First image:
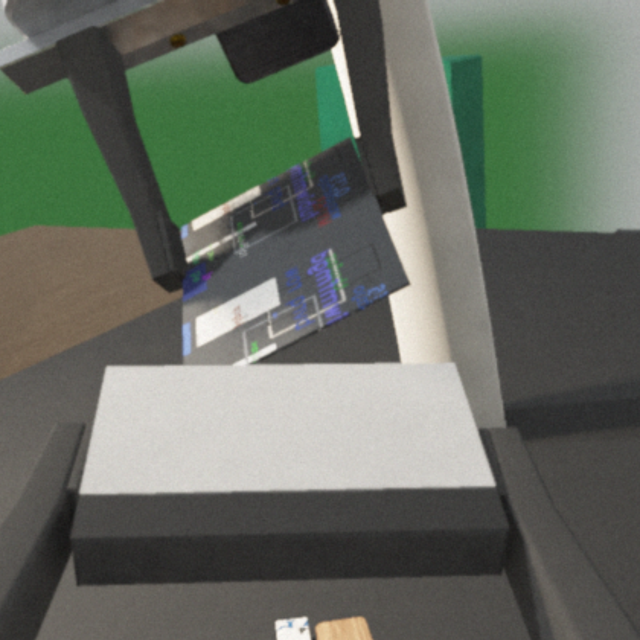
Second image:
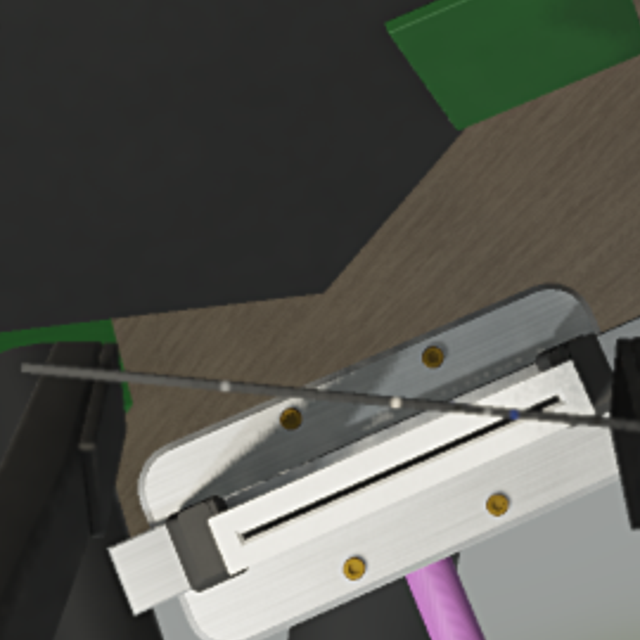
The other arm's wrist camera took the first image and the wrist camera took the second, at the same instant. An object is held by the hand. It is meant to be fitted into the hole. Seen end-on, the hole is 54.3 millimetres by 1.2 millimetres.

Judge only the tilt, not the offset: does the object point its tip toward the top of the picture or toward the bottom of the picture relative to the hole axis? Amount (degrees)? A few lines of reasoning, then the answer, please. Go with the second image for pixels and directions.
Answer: Tip at x=398, y=400
50 mm back along its center line: x=366, y=398
If it were straight, that would be at x=388, y=383
The difference has a component of 14.7 px toward the bottom of the picture
At about 9.31 px/mm, that's 14.7 / 9.31 = 1.6 mm
Its rear end leans asin(1.6 / 50) = 2° that way, so its tip points toward the top of the picture
So: 2° up
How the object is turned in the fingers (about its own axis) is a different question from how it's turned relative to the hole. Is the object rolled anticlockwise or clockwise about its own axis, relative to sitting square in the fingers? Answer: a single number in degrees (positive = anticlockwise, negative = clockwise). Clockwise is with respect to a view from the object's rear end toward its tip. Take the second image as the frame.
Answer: -6
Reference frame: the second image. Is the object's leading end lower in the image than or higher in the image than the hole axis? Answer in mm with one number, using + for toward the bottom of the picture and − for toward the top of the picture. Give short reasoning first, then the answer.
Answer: Tip at x=398, y=400, hole at x=402, y=466
Gap along the axis ≈ 29.8 mm
Pushed straight in, it lands at x=403, y=407
Its miss has a component of 59.7 px toward the top of the picture
Scale that way ≈ 6.43 px/mm
Offset = 59.7 / 6.43 = 9.3 mm
So: -9.3
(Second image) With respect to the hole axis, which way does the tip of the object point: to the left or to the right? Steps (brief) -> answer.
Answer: Tip at x=398, y=400
50 mm back along its center line: x=366, y=398
If it were straight, that would be at x=388, y=383
The difference has a component of 21.3 px to the left
At about 9.26 px/mm, that's 21.3 / 9.26 = 2.3 mm
Its rear end leans asin(2.3 / 50) = 3° that way, so its tip points to the right
So: right
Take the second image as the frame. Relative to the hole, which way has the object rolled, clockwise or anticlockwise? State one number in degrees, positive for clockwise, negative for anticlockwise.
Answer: 29
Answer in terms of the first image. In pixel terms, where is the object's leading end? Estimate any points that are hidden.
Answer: x=295, y=342
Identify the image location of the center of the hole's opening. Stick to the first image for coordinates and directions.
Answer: x=282, y=386
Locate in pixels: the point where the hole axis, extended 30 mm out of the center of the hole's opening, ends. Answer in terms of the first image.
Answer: x=277, y=306
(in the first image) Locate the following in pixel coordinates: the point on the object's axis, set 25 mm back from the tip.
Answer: x=285, y=286
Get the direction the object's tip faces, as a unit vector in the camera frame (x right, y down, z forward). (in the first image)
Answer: [0.12, 0.54, -0.83]
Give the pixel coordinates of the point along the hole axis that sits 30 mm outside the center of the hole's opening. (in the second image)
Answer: x=397, y=467
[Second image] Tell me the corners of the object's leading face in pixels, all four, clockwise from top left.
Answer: x=217, y=379, x=583, y=414, x=582, y=421, x=216, y=386
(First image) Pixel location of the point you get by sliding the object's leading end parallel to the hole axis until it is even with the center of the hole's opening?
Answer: x=302, y=424
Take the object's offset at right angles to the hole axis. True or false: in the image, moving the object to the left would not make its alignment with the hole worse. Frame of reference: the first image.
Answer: True
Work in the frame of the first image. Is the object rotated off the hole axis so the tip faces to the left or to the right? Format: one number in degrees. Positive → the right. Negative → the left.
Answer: 3
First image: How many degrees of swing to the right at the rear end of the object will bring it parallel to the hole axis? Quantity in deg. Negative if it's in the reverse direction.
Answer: 3
